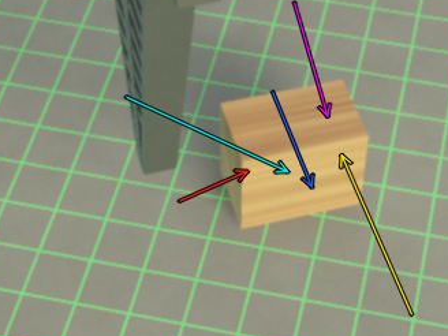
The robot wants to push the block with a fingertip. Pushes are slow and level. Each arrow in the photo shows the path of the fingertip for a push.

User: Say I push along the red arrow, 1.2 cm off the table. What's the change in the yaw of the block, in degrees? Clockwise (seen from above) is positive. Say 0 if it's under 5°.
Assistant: 0
